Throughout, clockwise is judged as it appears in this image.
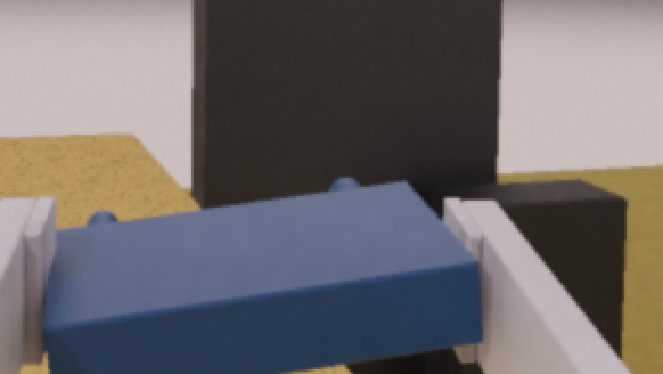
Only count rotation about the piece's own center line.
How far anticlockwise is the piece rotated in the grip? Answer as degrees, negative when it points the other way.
7
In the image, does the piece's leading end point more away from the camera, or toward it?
away
